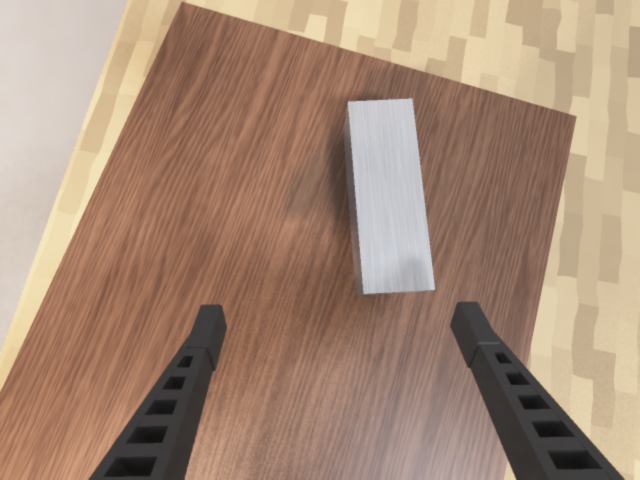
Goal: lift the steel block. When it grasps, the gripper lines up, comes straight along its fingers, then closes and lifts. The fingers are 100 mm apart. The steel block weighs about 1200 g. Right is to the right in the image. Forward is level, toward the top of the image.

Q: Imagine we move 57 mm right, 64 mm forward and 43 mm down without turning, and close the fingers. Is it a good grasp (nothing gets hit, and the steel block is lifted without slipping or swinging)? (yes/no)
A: yes

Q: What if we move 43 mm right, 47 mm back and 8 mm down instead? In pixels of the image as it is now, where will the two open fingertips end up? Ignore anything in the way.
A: (324, 427) and (551, 423)

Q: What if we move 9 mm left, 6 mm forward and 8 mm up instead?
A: (200, 301) and (439, 299)
